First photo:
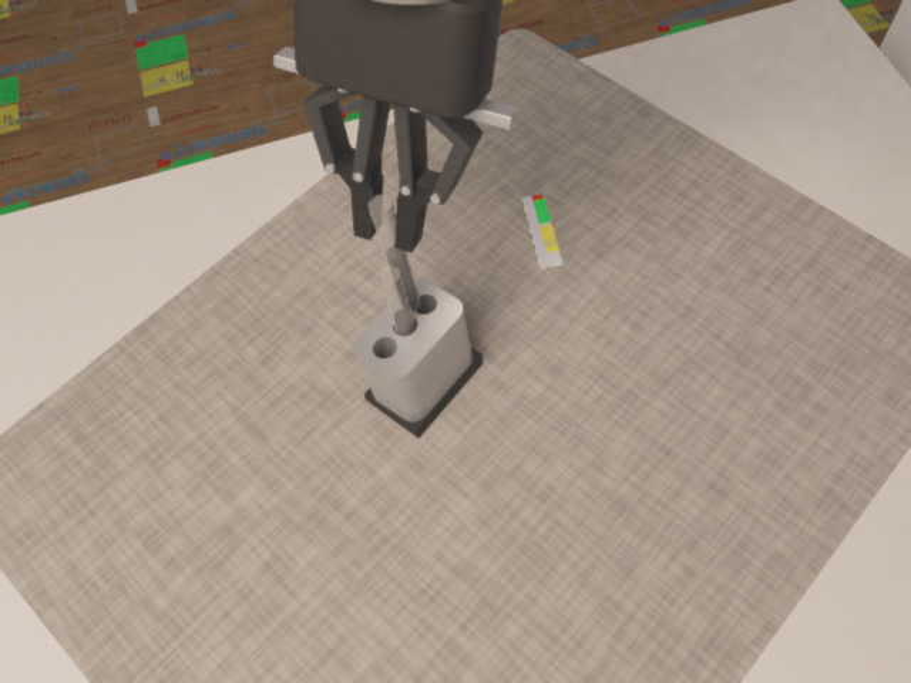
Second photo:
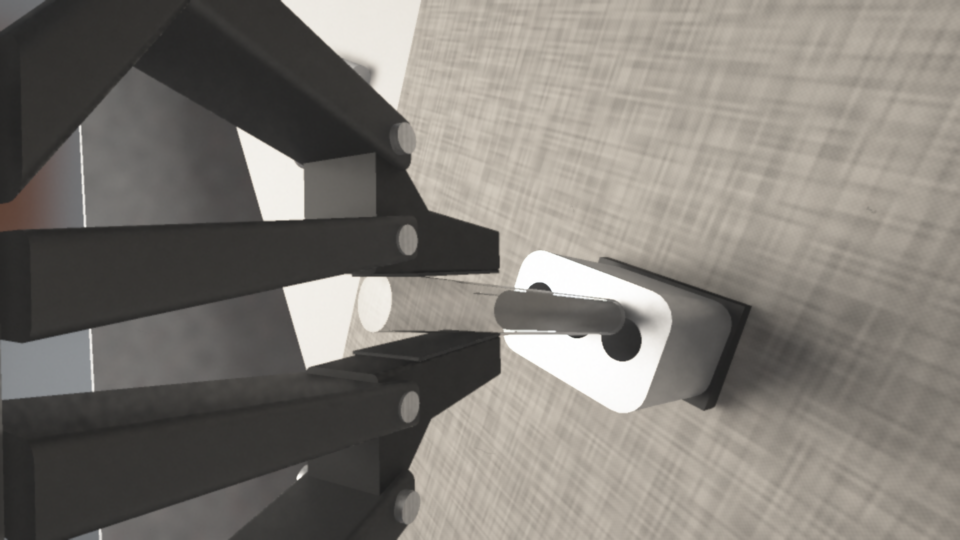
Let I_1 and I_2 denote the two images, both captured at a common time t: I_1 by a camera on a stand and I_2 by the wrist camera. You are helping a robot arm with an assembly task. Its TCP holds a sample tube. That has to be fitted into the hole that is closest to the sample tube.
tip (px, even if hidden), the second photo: (609, 316)
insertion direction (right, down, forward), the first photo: [0.11, 0.54, 0.84]
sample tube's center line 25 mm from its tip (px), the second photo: (565, 313)
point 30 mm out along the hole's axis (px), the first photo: (416, 273)
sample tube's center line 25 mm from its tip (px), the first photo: (403, 279)
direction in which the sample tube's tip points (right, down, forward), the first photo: [0.11, 0.53, 0.84]
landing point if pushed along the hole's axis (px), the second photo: (612, 316)
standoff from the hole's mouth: 1.3 mm
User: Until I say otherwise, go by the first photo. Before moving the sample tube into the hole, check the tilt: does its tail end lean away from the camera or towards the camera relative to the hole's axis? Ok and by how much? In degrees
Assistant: 0°
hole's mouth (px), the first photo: (425, 304)
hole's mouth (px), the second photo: (620, 339)
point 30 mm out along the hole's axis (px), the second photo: (567, 340)
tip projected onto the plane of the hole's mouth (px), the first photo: (411, 306)
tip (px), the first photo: (411, 305)
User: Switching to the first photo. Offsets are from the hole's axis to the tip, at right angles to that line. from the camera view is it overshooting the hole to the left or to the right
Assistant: to the left
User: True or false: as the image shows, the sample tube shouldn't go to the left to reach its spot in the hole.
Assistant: True
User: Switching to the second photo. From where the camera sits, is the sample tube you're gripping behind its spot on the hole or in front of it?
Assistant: Behind
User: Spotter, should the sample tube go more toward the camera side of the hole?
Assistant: Yes
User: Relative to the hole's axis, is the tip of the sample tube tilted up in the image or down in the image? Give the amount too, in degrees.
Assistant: 0°
